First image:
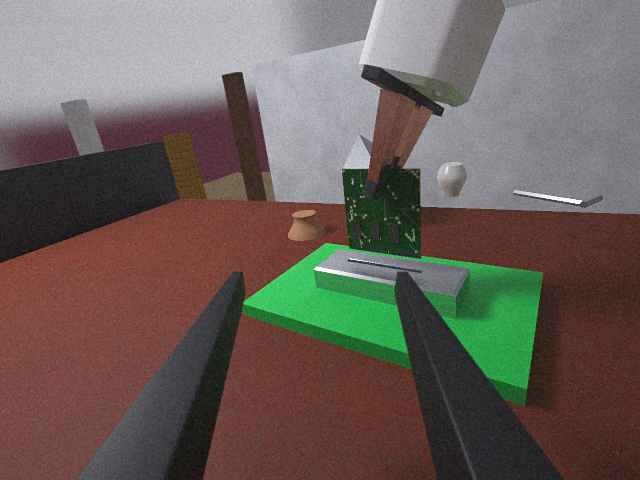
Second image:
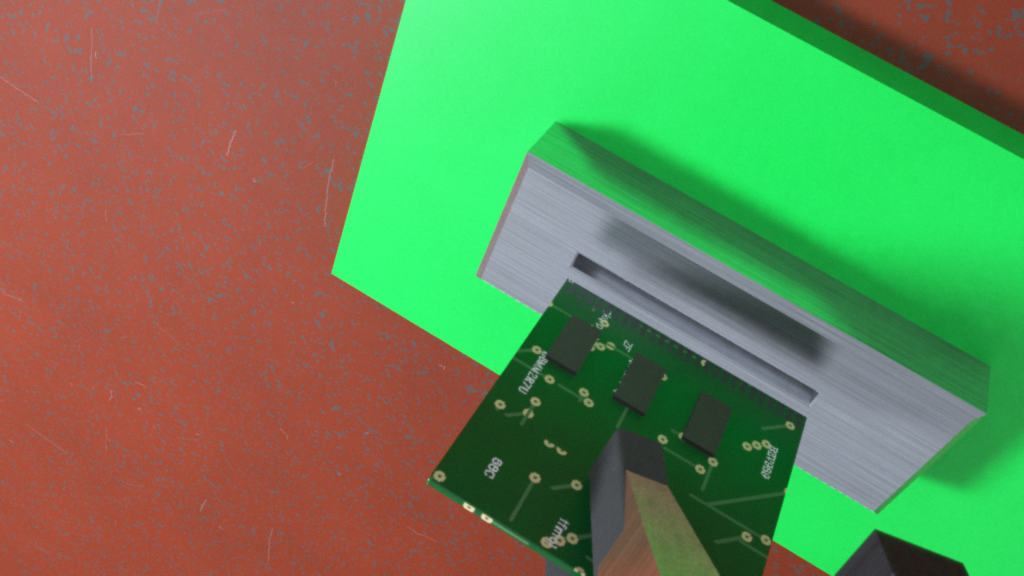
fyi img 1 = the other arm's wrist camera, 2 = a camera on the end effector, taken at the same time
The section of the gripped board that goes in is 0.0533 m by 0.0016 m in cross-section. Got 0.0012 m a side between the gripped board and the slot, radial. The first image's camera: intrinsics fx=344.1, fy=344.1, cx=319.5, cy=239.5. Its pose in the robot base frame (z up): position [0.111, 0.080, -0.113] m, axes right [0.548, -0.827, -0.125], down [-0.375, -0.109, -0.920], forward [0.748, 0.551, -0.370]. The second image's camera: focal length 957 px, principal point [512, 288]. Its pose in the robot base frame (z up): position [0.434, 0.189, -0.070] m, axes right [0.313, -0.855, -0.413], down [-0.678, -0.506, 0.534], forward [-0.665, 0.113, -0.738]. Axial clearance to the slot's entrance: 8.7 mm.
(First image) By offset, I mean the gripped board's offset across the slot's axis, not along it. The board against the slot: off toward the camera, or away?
away
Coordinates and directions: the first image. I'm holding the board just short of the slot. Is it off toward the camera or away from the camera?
It's off away from the camera.
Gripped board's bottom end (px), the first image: [383, 253]
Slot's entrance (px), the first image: [382, 265]
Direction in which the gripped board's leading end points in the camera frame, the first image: [0.12, 0.92, 0.37]
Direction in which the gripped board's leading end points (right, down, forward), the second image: [0.41, -0.53, 0.74]
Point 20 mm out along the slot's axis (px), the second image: [663, 389]
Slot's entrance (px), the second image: [692, 329]
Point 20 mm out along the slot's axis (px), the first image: [381, 239]
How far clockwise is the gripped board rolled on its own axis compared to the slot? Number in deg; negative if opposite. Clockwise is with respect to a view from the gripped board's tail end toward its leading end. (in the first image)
0
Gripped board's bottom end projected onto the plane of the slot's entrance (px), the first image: [383, 264]
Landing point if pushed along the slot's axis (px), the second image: [696, 323]
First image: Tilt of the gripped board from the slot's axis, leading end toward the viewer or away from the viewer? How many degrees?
0°
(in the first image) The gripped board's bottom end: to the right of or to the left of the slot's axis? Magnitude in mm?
Right, 0.7 mm
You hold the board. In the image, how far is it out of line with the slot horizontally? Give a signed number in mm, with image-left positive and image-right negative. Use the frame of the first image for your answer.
-0.7 mm
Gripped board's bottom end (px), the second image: [684, 348]
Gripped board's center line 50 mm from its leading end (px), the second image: [597, 532]
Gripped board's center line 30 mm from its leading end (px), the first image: [380, 212]
